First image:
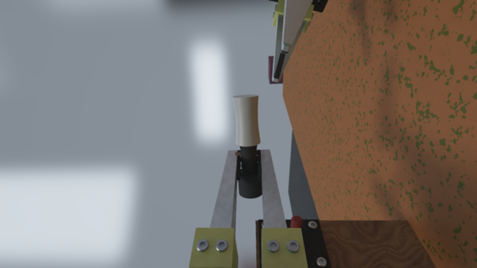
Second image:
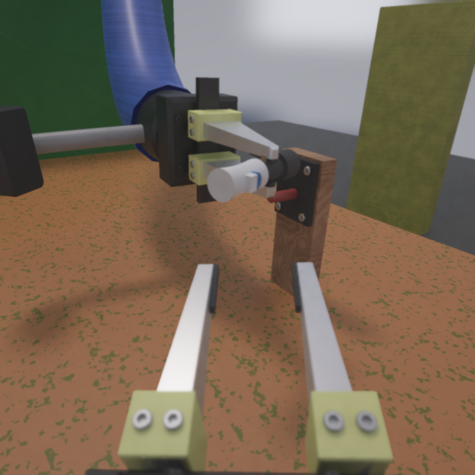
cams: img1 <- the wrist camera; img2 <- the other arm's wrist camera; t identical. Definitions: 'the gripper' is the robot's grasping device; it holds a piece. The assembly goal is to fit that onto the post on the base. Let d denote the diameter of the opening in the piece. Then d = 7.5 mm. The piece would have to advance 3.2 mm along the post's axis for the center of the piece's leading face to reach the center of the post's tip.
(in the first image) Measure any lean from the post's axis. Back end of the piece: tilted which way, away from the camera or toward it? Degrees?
Away from the camera, 20°

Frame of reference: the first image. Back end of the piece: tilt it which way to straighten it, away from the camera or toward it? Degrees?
Toward the camera, 20°

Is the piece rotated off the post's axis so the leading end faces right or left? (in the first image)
Right

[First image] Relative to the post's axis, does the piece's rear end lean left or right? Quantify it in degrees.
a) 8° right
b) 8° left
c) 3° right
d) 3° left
d

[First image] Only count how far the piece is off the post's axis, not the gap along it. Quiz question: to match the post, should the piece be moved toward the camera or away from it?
Toward it

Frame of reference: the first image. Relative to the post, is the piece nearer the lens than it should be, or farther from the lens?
Farther

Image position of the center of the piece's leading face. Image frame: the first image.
(251, 192)

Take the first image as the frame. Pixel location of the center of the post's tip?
(297, 218)

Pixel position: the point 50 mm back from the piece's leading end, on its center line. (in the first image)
(247, 121)

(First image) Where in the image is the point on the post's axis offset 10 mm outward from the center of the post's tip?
(298, 208)

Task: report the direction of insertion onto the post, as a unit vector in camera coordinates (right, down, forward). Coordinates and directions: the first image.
[0.06, 0.81, 0.58]

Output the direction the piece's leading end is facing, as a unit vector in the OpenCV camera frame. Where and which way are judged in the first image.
[0.07, 0.96, 0.26]

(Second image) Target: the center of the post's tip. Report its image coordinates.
(268, 198)

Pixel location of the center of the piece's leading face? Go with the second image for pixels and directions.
(287, 163)

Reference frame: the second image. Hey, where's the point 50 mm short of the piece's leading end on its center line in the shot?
(240, 178)

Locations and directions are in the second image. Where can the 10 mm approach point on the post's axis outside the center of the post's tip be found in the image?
(257, 200)

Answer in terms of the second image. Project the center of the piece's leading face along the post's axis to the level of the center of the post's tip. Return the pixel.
(291, 162)

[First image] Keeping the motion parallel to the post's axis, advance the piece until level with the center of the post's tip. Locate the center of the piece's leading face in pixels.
(251, 195)

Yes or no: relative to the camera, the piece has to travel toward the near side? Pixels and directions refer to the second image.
No
